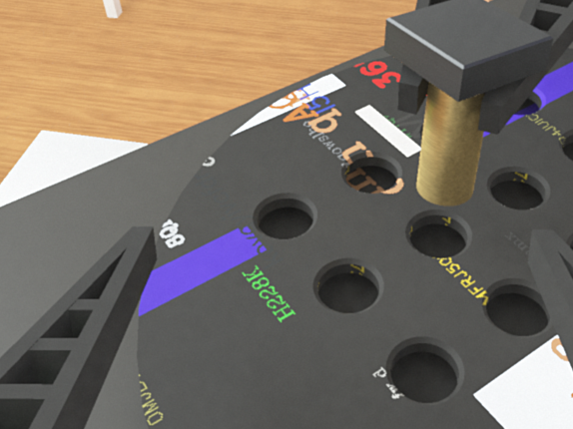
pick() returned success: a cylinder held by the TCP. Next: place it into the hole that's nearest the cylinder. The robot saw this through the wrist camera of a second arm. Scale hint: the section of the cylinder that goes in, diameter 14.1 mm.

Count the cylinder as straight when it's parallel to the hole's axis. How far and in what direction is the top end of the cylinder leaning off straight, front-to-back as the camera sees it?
6° away from the camera

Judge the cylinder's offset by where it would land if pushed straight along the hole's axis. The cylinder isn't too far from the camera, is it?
Yes, it is.

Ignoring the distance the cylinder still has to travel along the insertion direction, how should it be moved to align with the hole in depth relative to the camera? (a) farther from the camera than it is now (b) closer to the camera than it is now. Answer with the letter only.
b

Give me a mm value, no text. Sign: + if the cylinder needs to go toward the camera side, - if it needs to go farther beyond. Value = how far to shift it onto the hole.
0.9
